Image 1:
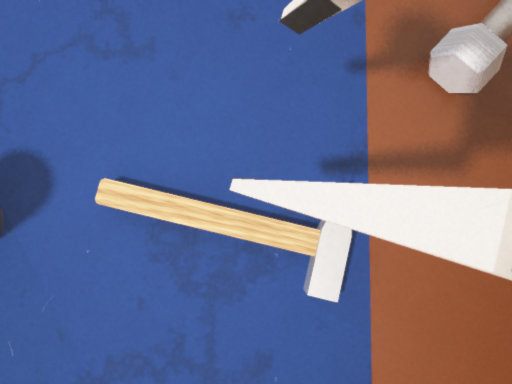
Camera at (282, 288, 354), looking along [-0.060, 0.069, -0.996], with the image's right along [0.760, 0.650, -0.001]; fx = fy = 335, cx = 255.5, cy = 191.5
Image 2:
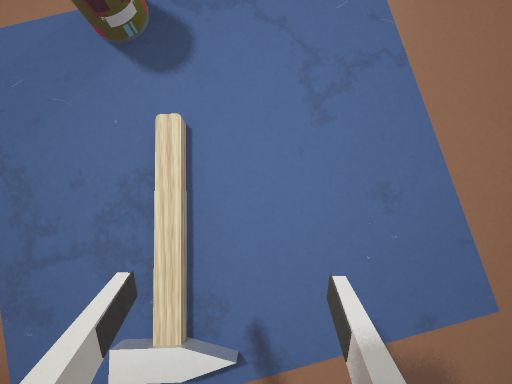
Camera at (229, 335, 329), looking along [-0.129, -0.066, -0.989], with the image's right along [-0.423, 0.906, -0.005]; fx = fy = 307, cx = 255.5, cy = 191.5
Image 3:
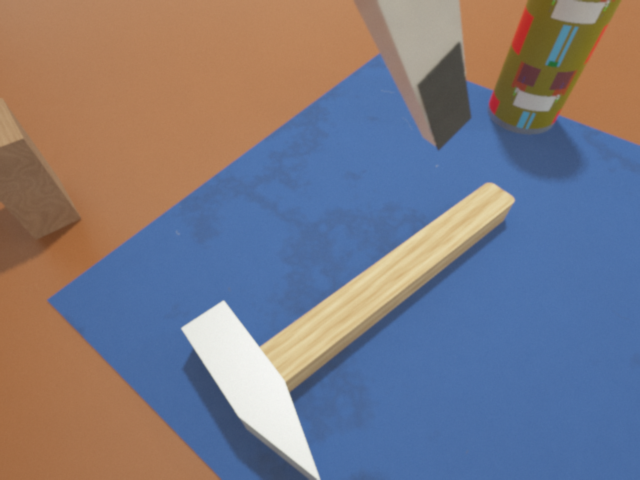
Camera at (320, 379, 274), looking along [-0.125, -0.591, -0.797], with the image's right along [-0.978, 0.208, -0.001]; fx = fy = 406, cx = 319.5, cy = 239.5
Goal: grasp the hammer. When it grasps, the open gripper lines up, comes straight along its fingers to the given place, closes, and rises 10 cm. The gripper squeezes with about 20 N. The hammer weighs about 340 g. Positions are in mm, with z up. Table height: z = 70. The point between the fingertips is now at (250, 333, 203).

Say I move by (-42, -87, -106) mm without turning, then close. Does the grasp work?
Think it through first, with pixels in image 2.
Open fingertips: (116, 163) and (214, 164)
Their height above the table: 27 mm
Way in: clear.
Between the pads: nothing. They close 7 mm short of it.
Answer: No

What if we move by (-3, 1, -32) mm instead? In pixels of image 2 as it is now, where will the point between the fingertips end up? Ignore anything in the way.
(241, 270)

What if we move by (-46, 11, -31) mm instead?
(295, 201)
